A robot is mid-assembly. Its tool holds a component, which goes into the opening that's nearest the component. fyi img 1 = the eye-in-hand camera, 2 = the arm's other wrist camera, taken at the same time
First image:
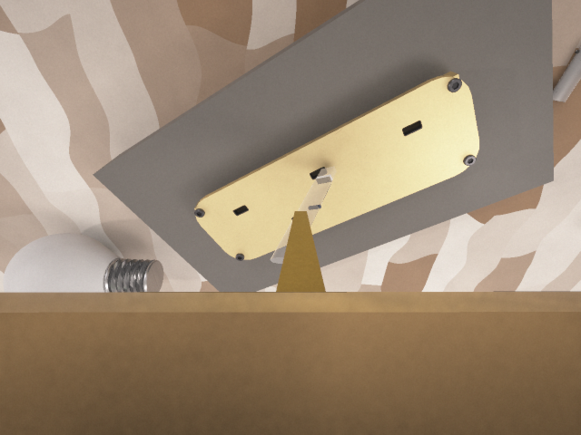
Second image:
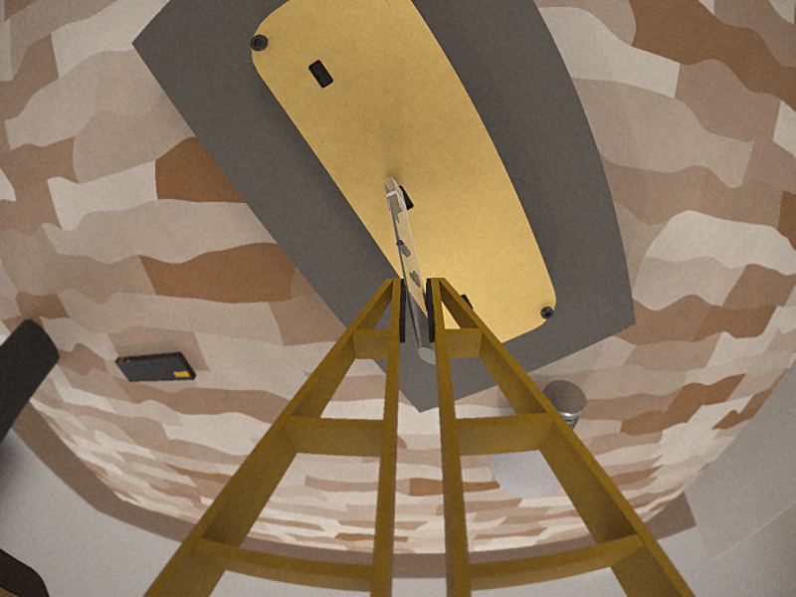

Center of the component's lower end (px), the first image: [329, 170]
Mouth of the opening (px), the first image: [318, 173]
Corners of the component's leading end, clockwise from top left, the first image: [321, 168], [334, 166], [337, 171], [323, 174]
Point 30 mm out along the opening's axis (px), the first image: [322, 208]
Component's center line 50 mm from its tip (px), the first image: [287, 250]
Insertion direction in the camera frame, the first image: [0.00, -0.59, 0.81]
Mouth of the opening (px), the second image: [402, 198]
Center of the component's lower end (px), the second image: [393, 186]
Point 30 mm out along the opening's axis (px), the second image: [400, 241]
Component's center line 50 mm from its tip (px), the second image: [425, 336]
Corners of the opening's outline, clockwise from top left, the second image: [391, 191], [400, 186], [413, 206], [403, 211]
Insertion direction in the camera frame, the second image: [0.03, -0.57, 0.82]
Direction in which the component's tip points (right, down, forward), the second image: [-0.13, -0.81, 0.56]
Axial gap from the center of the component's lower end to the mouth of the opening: 1.8 mm
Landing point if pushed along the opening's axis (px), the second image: [393, 184]
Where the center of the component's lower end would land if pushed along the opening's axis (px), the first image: [328, 168]

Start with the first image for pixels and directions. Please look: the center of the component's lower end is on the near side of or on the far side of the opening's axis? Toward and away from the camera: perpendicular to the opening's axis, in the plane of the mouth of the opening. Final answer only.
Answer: Near side

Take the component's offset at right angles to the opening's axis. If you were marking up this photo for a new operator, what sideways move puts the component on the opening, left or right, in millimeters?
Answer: Left, 5.1 mm

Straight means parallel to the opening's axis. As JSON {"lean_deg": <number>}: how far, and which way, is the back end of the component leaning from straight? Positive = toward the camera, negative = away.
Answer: {"lean_deg": -5}

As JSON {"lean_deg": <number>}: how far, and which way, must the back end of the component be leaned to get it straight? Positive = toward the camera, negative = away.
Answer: {"lean_deg": 5}

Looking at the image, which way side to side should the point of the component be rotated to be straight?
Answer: Left

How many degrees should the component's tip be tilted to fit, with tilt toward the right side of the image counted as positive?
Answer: -22°

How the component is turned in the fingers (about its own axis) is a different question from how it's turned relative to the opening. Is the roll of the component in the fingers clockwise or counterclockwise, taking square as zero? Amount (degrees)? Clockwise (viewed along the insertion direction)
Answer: Counterclockwise, 23°
